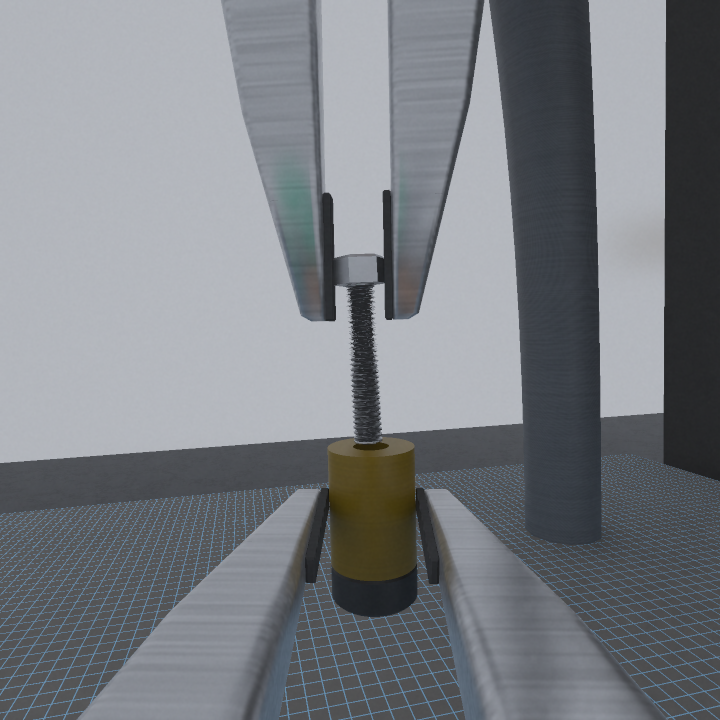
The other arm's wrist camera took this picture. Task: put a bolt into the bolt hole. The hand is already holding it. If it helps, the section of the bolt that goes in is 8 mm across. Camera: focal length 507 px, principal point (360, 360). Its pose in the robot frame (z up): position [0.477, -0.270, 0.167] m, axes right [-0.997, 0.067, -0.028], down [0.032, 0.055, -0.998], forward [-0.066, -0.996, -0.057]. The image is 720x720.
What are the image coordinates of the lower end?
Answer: (368, 441)
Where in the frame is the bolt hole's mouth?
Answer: (370, 446)
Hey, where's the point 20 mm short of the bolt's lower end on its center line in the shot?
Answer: (364, 367)
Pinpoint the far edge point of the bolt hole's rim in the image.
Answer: (370, 442)
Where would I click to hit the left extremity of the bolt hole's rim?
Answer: (352, 446)
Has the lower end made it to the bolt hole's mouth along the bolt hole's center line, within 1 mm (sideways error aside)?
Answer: Yes
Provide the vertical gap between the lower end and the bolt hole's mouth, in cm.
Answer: 0.02 cm
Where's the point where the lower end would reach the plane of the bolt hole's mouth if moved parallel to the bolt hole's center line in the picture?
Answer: (368, 442)
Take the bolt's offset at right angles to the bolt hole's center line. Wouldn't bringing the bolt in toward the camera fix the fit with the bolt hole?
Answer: Yes
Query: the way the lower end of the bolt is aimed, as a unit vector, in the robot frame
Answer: [-0.02, -0.01, -1.00]
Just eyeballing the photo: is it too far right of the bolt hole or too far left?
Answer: It's too far left.
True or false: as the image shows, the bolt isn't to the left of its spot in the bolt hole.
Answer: False
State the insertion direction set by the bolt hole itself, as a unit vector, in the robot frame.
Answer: [0.00, 0.00, -1.00]
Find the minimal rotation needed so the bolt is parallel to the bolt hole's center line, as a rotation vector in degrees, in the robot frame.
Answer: [0, -1, 0]
